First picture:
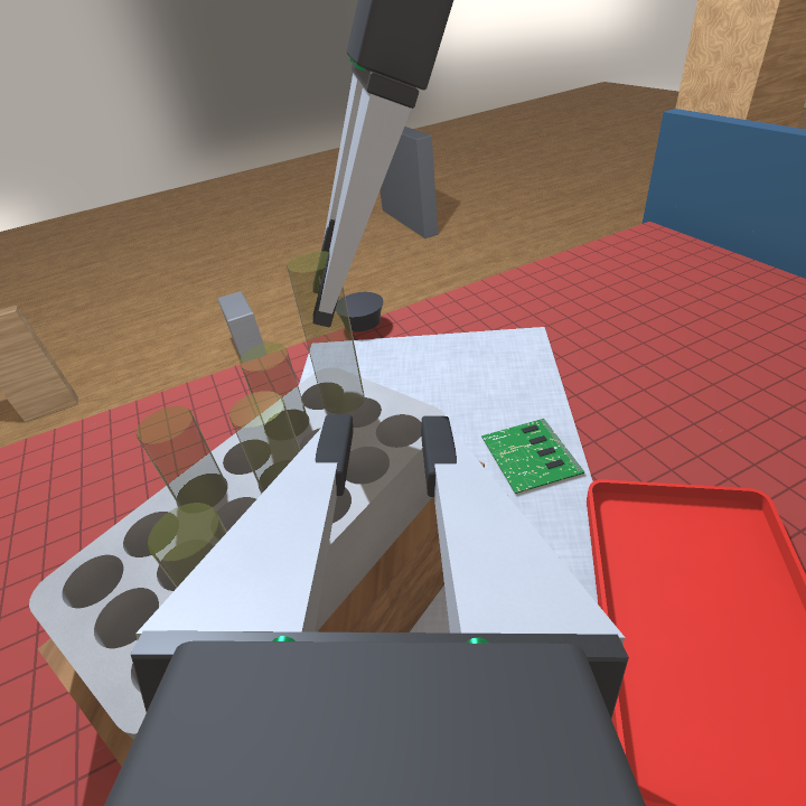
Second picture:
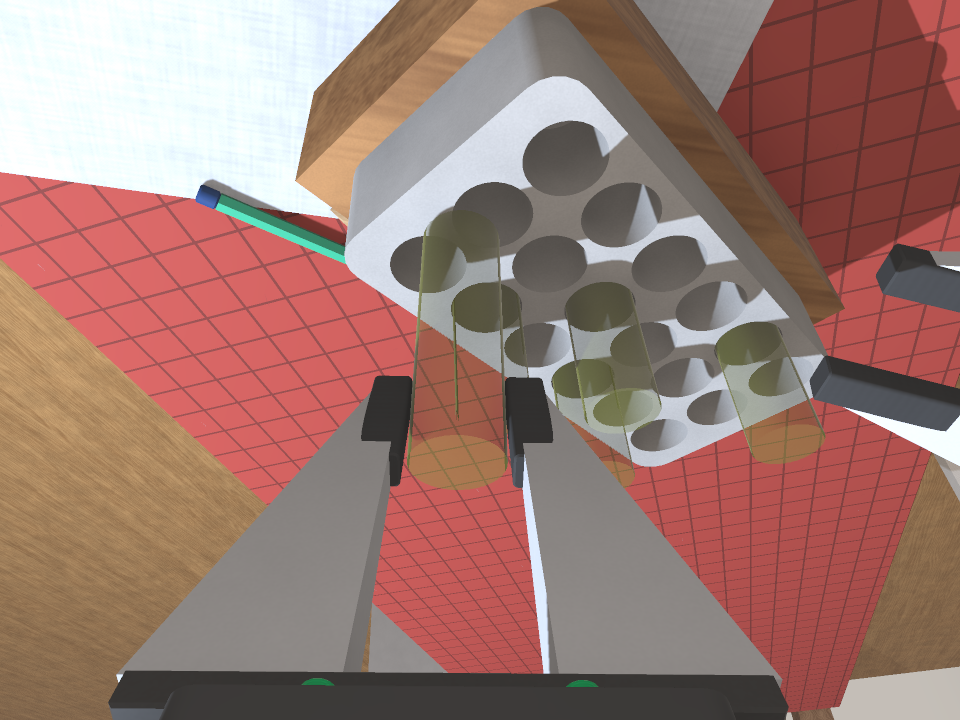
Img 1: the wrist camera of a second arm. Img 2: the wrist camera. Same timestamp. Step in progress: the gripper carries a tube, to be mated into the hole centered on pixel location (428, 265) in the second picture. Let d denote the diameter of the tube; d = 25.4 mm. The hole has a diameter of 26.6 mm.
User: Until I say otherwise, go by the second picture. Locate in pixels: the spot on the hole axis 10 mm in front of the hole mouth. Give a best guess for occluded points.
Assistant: (428, 285)
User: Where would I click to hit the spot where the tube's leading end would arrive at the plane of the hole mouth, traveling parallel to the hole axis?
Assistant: (461, 235)
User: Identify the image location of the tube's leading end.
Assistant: (461, 239)
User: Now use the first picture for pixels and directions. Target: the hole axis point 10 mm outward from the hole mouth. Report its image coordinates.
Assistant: (319, 382)
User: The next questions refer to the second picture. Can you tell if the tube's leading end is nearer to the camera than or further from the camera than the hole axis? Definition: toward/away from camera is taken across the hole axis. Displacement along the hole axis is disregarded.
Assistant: nearer
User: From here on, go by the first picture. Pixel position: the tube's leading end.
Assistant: (344, 401)
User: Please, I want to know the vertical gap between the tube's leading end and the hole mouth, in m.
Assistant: 0.0017
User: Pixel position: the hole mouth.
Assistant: (322, 395)
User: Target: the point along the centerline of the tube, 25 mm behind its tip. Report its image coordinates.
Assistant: (336, 366)
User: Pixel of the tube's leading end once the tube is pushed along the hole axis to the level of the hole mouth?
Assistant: (344, 403)
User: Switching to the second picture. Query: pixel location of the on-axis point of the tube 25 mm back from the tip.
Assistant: (460, 290)
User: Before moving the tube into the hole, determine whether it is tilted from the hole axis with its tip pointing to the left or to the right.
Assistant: right
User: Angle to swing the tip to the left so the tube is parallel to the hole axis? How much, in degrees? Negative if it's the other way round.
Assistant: 2.3
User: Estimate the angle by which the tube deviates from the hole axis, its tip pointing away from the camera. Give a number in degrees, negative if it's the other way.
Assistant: 0.3
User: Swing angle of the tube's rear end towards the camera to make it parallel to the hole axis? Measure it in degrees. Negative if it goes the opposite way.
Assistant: -0.3
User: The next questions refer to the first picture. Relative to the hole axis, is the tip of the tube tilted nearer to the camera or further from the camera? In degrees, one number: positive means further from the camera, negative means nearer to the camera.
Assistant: -2.3
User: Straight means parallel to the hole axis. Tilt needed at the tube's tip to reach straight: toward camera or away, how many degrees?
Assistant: Away, 2.3°
